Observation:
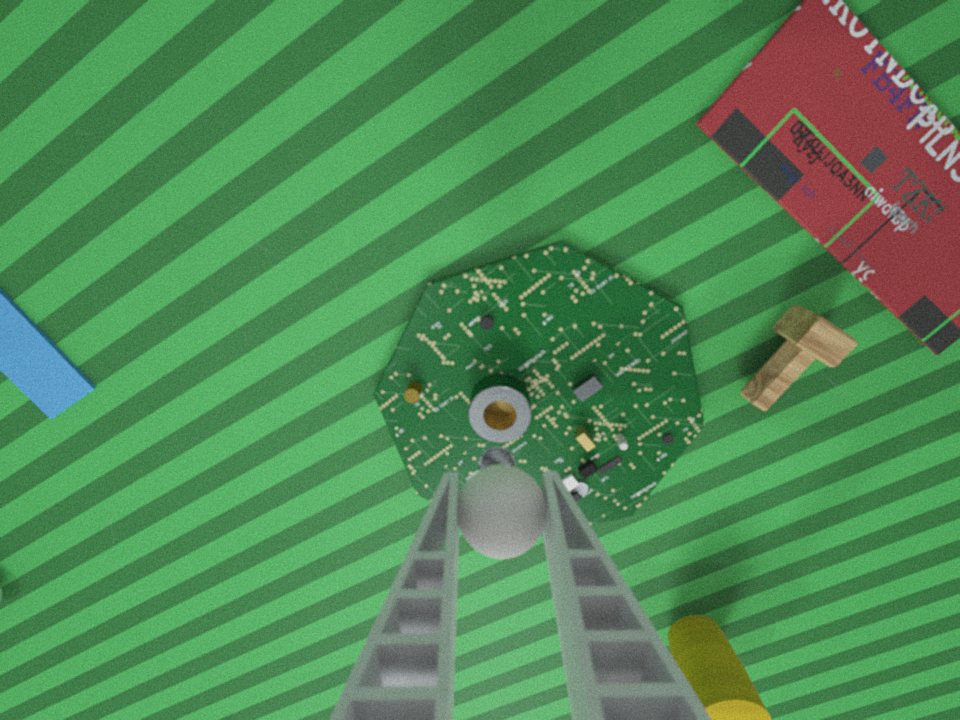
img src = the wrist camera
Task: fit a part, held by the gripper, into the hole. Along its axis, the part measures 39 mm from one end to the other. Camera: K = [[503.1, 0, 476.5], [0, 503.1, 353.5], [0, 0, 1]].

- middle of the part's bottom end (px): (497, 461)
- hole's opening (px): (499, 415)
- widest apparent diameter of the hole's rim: 34 px
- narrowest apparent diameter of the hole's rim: 30 px
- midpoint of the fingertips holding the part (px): (500, 495)
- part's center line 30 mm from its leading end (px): (502, 518)
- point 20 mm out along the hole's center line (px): (499, 443)
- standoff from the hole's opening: 33 mm
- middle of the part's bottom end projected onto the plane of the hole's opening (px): (497, 414)
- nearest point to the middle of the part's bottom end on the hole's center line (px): (499, 463)
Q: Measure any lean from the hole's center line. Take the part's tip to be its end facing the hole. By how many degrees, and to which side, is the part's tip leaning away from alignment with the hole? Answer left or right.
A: 3 degrees, left
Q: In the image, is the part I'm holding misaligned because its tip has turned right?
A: No
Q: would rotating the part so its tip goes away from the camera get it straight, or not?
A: no
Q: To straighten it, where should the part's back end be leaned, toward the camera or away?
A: It should be leaned away from the camera.
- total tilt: 5°
